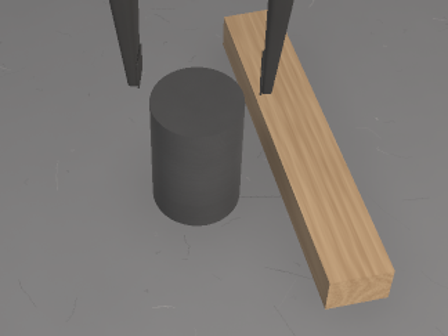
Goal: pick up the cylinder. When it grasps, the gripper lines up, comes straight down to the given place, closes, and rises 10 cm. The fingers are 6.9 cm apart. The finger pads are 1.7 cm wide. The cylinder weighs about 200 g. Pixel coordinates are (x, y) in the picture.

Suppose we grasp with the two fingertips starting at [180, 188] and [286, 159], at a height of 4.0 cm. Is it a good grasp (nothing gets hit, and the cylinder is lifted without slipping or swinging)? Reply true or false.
false
